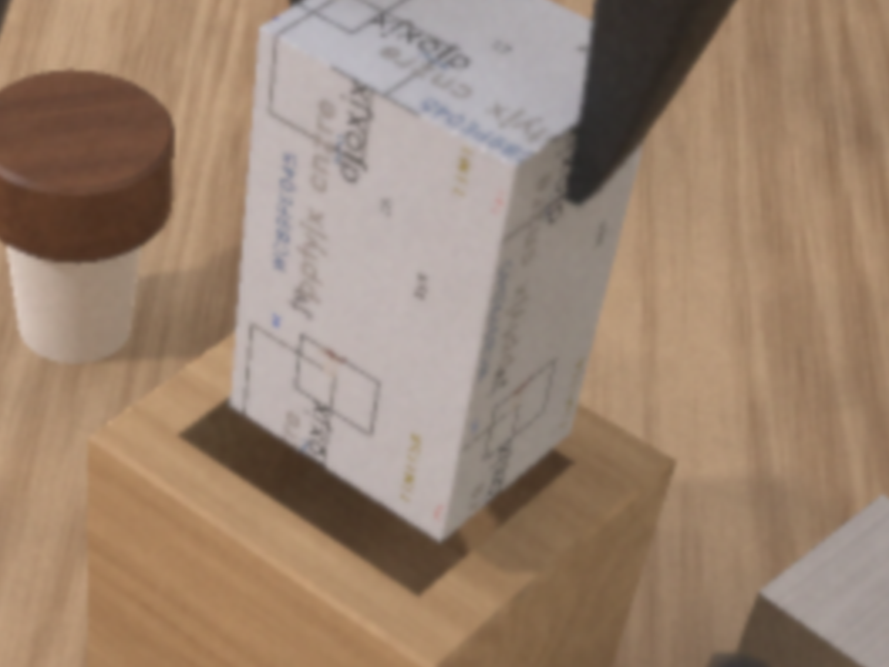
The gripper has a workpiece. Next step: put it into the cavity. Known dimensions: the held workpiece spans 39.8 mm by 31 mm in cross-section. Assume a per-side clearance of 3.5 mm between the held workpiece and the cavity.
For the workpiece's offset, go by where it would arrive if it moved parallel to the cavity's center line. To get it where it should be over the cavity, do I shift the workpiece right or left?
left
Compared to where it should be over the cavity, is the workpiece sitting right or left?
right
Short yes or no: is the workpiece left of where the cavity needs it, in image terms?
No
